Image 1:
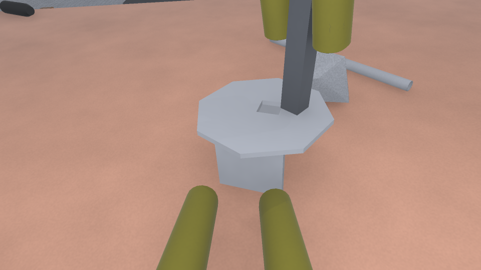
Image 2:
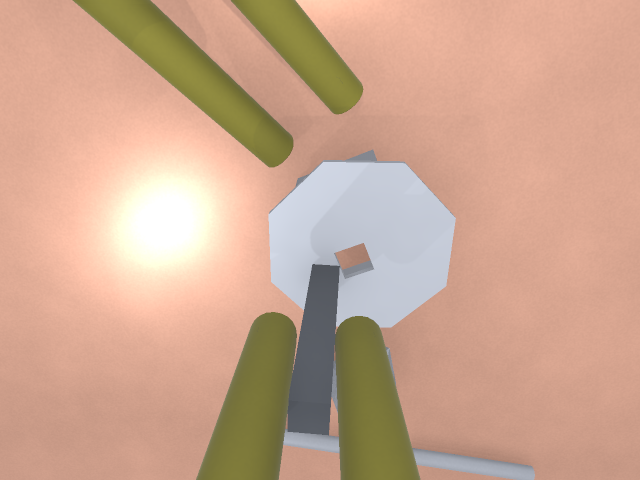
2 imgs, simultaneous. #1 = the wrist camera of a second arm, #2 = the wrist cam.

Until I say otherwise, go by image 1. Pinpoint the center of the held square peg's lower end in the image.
(294, 107)
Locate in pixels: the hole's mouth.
(270, 107)
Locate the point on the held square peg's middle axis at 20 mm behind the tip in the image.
(300, 54)
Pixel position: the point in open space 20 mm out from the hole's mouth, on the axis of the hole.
(270, 55)
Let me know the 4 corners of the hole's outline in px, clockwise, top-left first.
(262, 100), (283, 102), (278, 114), (256, 111)
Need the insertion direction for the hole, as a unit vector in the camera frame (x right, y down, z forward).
[0.05, 0.79, 0.62]
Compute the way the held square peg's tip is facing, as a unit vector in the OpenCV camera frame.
[0.01, 0.78, 0.62]
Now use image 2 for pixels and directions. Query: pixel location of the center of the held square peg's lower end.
(325, 276)
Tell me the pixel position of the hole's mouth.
(354, 261)
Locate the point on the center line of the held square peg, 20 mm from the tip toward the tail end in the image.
(320, 321)
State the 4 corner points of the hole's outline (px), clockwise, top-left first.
(333, 253), (363, 242), (374, 269), (345, 279)
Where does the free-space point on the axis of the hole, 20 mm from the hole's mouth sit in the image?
(357, 302)
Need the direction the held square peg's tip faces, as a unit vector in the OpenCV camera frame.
[0.07, -0.42, 0.90]
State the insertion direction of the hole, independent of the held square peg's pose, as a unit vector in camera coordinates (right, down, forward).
[0.03, -0.41, 0.91]
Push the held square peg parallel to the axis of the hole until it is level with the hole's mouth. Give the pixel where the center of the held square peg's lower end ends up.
(325, 276)
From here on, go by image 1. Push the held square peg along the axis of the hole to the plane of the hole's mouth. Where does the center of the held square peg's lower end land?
(294, 108)
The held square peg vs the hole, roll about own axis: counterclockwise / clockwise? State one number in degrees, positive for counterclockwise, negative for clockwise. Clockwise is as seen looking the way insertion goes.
-24
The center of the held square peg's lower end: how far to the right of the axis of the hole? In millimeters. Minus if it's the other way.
8.8
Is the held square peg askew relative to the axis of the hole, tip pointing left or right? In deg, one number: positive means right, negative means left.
-2
